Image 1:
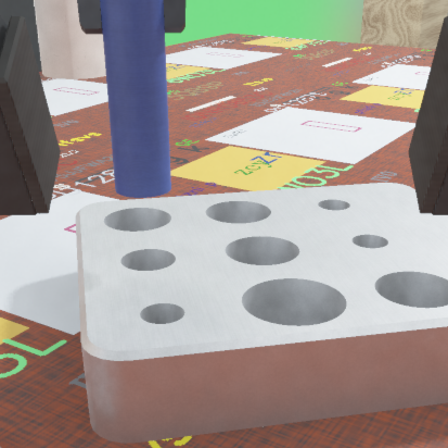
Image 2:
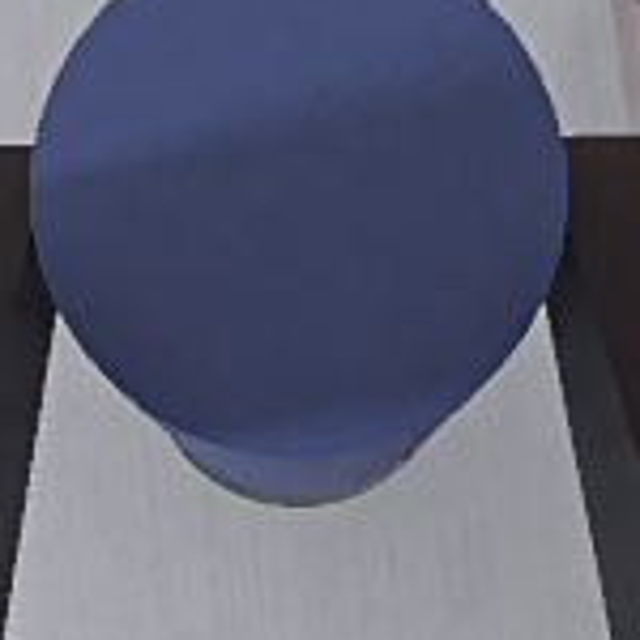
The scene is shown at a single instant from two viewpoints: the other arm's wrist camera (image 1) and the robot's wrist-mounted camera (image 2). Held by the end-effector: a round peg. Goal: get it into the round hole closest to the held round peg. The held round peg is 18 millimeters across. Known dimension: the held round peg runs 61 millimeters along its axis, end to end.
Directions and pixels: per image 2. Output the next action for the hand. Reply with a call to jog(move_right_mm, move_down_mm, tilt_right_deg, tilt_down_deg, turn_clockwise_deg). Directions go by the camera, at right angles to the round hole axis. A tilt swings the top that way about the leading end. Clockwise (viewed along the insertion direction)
jog(-0.2, 0.0, 0, 0, 0)
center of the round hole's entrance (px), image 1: [148, 259]
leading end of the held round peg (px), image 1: [143, 188]
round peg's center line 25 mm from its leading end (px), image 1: [138, 109]
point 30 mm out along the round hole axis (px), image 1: [143, 173]
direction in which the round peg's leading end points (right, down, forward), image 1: [0.00, 0.88, 0.47]
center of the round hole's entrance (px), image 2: [298, 355]
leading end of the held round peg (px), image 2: [301, 325]
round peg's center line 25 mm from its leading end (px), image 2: [300, 283]
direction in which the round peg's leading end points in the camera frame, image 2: [0.00, 0.12, 0.99]
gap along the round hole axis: 24.8 mm
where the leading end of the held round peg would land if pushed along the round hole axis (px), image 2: [301, 355]
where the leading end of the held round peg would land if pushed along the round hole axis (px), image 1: [147, 259]
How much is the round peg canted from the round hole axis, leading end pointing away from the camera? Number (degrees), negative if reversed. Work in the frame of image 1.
0
